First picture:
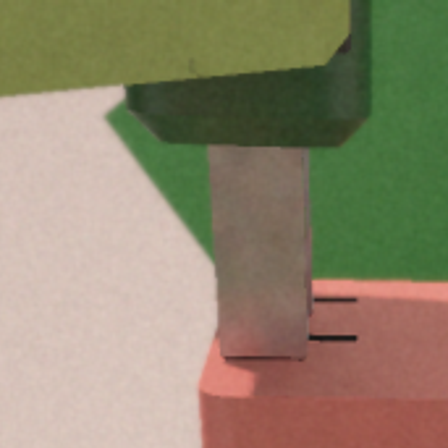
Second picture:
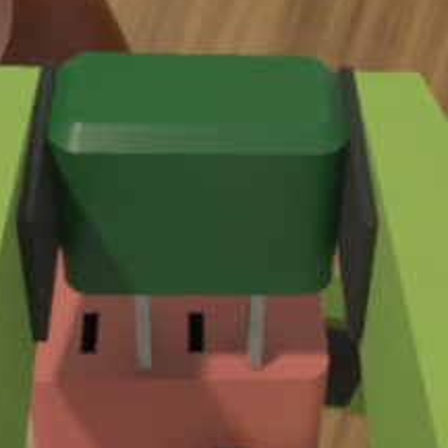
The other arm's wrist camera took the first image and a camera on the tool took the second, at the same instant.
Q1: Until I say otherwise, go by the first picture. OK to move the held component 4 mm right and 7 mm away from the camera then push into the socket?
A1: Yes. It's already straight, so go ahead.
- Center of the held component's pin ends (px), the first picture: (269, 336)
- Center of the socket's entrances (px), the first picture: (315, 317)
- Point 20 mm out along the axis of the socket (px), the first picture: (309, 41)
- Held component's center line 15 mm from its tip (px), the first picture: (261, 123)
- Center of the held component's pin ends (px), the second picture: (200, 351)
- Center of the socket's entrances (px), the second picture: (143, 332)
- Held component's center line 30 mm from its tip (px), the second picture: (199, 150)
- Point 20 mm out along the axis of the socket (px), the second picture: (136, 205)
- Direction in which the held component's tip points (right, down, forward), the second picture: [-0.07, 0.72, 0.69]
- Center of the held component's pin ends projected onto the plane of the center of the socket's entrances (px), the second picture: (200, 352)
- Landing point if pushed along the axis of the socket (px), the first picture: (269, 338)

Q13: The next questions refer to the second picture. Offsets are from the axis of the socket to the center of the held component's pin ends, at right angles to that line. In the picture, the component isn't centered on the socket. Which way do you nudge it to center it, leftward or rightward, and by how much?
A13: Leftward, 7 mm
